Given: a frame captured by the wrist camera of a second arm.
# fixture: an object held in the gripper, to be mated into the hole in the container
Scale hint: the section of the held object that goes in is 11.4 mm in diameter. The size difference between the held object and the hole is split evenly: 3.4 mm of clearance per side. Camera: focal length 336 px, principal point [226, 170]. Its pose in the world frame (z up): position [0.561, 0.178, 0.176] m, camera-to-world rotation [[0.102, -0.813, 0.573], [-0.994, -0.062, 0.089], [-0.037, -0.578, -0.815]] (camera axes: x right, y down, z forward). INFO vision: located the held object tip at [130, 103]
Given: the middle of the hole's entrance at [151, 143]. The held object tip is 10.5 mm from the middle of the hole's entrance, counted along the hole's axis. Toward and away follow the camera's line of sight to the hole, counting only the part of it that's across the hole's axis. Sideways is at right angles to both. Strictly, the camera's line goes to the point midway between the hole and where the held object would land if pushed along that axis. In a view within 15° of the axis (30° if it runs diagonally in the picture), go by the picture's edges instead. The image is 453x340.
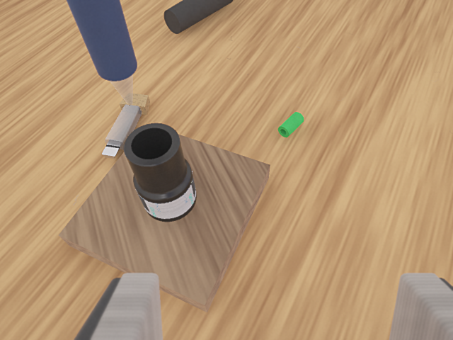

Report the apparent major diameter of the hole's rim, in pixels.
42
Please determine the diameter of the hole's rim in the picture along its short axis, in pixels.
30
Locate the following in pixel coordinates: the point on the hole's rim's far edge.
[146, 129]
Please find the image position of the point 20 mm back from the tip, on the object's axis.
[118, 70]
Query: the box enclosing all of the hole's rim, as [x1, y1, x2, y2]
[131, 127, 171, 159]
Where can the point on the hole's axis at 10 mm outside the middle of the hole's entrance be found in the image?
[146, 127]
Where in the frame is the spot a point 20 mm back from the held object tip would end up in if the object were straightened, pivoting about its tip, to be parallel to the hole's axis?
[116, 66]
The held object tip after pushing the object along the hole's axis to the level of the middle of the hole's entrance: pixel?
[136, 119]
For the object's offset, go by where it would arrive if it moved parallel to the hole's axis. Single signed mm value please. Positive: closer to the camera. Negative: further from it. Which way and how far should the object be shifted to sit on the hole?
16.8
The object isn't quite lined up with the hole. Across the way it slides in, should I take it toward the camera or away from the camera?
toward
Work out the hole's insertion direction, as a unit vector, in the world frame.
[0.00, 0.00, -1.00]
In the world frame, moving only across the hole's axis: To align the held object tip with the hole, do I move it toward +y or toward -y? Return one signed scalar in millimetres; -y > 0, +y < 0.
10.5
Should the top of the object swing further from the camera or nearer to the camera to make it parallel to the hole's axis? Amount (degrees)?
7 degrees further
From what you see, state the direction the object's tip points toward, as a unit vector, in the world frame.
[0.11, 0.07, -0.99]
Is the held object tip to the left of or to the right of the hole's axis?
Left
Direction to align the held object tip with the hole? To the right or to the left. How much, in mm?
3.0 mm right
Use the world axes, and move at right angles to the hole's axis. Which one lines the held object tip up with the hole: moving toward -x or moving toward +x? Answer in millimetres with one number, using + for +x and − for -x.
-13.4
